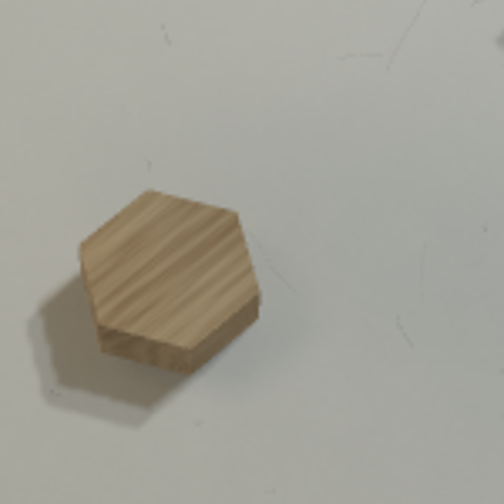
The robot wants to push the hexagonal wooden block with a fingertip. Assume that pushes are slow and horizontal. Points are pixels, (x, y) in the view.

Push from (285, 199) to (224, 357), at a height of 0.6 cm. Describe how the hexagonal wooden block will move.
It slides, and turns clockwise by about 60° (seen from above).
